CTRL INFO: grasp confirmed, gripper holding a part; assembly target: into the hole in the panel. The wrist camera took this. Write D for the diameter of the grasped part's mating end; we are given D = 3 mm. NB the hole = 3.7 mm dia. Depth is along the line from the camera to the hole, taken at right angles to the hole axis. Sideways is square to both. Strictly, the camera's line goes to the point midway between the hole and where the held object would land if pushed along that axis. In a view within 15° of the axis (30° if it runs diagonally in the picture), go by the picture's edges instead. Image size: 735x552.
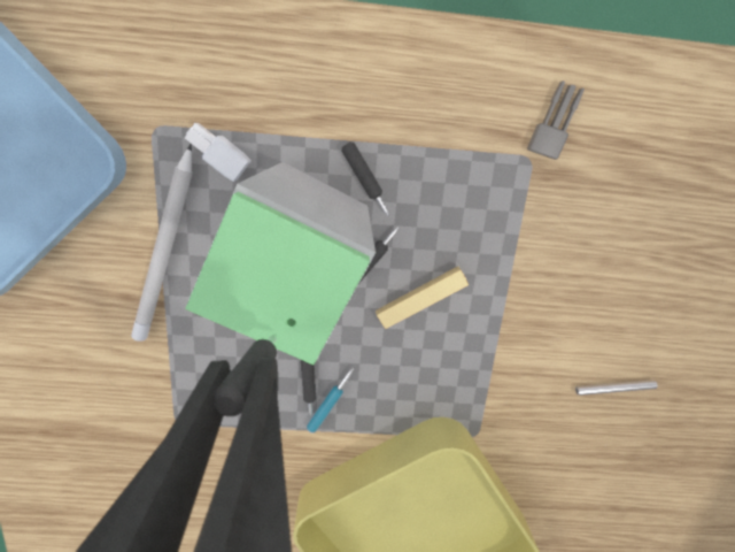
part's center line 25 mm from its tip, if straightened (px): (264, 365)
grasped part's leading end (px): (276, 334)
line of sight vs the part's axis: 28°
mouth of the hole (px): (291, 323)
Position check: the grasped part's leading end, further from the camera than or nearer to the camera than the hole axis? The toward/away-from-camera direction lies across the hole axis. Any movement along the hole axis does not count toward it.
further
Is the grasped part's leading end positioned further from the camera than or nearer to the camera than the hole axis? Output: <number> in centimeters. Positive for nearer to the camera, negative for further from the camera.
-0.6
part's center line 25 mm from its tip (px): (257, 360)
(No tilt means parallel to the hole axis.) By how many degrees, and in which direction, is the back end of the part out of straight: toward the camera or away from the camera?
2°, toward the camera
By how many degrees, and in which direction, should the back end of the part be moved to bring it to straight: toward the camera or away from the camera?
2°, away from the camera
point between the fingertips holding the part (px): (247, 370)
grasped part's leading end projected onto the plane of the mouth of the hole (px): (277, 331)
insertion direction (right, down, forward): [-0.03, -0.33, 0.94]
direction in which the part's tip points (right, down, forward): [0.07, -0.26, 0.96]
